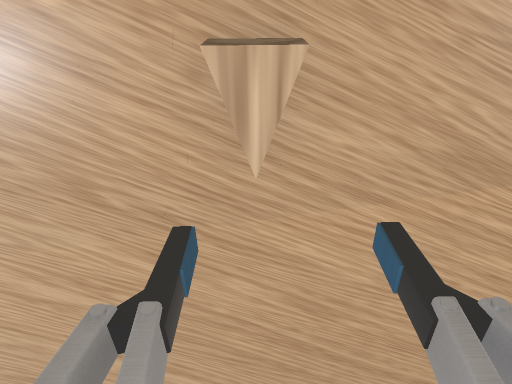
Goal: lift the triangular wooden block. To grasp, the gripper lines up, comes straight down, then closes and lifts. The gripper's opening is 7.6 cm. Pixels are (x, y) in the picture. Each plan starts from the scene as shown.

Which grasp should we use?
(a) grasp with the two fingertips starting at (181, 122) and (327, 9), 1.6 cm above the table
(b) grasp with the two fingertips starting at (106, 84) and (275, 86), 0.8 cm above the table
(a)

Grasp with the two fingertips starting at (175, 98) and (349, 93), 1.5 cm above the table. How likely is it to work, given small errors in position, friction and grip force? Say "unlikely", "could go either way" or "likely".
likely

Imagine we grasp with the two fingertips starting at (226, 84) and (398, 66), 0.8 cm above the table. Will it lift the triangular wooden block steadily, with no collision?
No.

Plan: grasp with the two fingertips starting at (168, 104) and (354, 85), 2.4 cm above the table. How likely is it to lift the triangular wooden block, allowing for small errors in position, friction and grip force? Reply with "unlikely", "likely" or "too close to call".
too close to call
